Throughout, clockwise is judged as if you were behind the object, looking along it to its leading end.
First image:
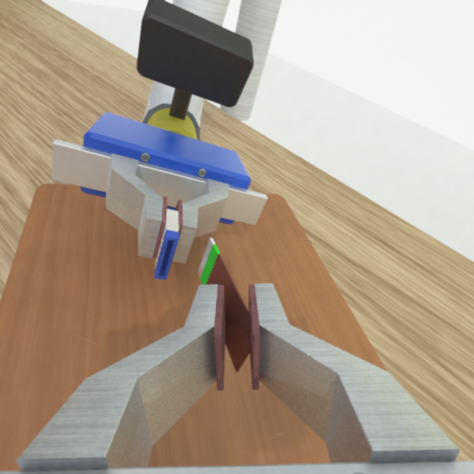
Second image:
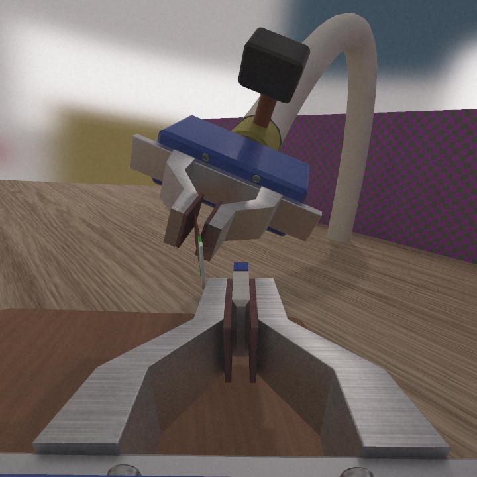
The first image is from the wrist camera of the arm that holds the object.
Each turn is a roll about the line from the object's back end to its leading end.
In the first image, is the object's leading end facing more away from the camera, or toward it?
Away
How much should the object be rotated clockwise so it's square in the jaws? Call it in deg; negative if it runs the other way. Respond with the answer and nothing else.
-22
